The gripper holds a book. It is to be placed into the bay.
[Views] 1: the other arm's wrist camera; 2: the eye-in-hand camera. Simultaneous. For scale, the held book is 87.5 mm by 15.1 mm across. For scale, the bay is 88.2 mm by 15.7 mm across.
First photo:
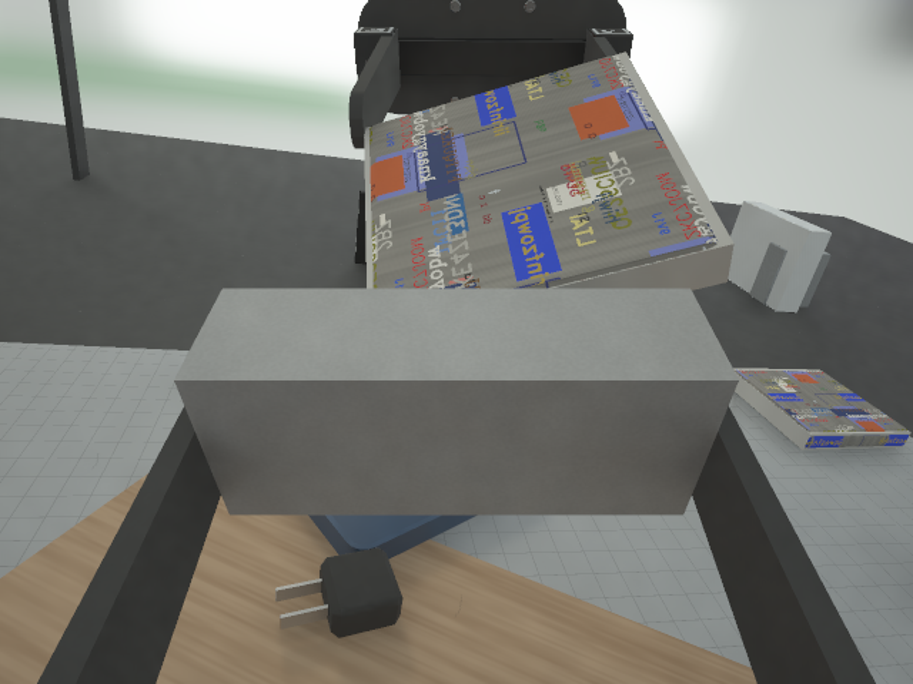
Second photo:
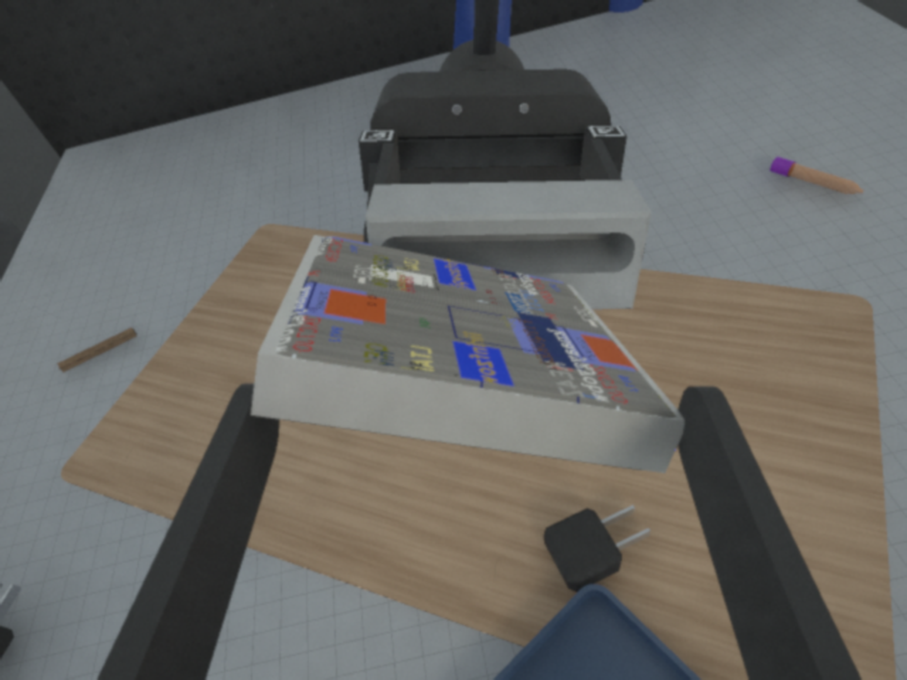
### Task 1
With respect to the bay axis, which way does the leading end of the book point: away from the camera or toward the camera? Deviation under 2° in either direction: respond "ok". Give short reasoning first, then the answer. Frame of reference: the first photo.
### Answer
Leading end at (544, 308)
50 mm back along its center line: (511, 179)
If it were straight, that would be at (526, 211)
The difference has a component of 35.4 px toward the camera
At about 3.08 px/mm, that's 35.4 / 3.08 = 11.5 mm
Its tail end leans asin(11.5 / 50) = 13° that way, so its leading end points away from the camera
So: Away
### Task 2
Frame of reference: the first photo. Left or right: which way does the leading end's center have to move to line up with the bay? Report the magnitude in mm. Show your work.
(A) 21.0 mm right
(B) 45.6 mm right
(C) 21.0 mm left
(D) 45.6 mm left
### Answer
Leading end at (544, 308), bay at (456, 339)
Gap along the axis ≈ 13.8 mm
Pushed straight in, it lands at (551, 344)
Its miss has a component of 94.6 px right
Scale that way ≈ 4.5 px/mm
Offset = 94.6 / 4.5 = 21.0 mm
So: C
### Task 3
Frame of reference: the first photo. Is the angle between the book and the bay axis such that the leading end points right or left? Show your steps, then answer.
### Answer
Leading end at (544, 308)
50 mm back along its center line: (511, 179)
If it were straight, that would be at (526, 211)
The difference has a component of 12.8 px left
At about 3.37 px/mm, that's 12.8 / 3.37 = 3.8 mm
Its tail end leans asin(3.8 / 50) = 4° that way, so its leading end points right
So: Right
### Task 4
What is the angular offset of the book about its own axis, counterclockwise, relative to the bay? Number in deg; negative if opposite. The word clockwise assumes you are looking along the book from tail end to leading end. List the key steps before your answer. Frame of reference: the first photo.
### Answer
Across its leading end, its midline runs from (375, 348) to (727, 264)
Matched to the bay, that would run from (365, 321) to (716, 295)
So it's rolled about 15° clockwise
So: -15
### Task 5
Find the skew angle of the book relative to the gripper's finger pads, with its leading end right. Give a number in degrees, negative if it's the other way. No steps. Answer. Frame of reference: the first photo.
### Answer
8
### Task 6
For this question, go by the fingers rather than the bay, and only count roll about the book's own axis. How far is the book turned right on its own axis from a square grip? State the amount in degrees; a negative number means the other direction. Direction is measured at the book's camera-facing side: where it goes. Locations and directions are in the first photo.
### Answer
-14
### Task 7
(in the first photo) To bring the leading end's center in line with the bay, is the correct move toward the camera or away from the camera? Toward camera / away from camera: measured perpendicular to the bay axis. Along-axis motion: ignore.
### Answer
Toward
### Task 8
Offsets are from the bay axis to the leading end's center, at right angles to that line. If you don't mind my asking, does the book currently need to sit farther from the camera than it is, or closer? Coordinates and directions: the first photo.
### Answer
closer
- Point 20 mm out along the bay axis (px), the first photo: (456, 288)
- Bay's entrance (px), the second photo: (506, 254)
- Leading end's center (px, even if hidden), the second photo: (445, 280)
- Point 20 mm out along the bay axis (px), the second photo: (511, 285)
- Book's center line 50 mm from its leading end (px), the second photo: (461, 342)
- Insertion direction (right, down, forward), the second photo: [0.00, -0.60, 0.80]
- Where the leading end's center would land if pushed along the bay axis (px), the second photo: (445, 259)
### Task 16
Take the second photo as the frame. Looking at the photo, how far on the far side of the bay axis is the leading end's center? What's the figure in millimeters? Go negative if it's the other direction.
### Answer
0.4
